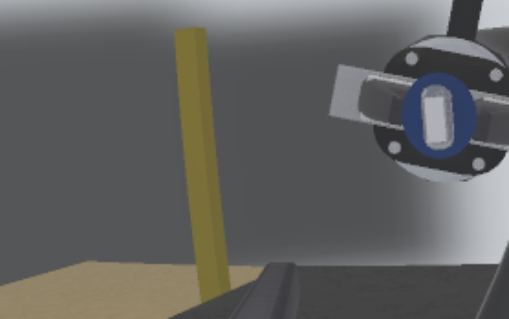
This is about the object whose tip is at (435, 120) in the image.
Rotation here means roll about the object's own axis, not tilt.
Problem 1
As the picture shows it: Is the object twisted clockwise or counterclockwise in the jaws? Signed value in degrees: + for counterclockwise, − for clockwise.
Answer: +16

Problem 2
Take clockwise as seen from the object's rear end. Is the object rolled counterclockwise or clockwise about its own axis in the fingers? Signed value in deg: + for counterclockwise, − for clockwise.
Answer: -16

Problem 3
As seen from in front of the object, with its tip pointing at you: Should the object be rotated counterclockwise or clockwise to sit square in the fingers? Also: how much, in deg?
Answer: Clockwise, 16 degrees
